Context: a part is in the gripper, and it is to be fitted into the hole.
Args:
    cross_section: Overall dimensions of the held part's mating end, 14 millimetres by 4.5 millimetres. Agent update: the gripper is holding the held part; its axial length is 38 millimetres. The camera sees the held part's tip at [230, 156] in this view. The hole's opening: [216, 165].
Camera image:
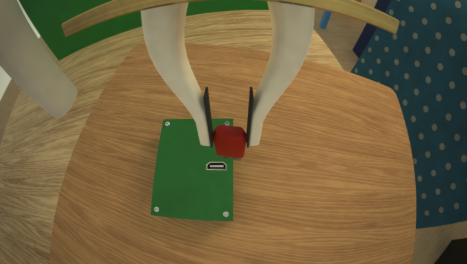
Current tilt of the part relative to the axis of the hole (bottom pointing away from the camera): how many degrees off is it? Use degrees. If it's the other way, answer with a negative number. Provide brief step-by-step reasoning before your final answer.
Bottom at [230, 156]
30 mm back along its center line: [229, 137]
If it were straight, that would be at [229, 139]
The difference has a component of 1.3 px away from the camera
At about 1.73 px/mm, that's 1.3 / 1.73 = 0.8 mm
Its tail end leans asin(0.8 / 30) = 2° that way, so its bottom points towards the camera
So: -2
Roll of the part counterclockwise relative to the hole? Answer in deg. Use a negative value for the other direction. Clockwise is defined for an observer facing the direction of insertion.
-7
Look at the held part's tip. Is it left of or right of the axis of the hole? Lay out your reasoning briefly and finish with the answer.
Bottom at [230, 156], hole at [216, 165]
Gap along the axis ≈ 23.4 mm
Pushed straight in, it lands at [231, 165]
Its miss has a component of 14.3 px right
Scale that way ≈ 1.24 px/mm
Offset = 14.3 / 1.24 = 11.5 mm
So: right
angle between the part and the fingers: 14°
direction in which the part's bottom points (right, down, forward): [0.00, 0.46, 0.89]
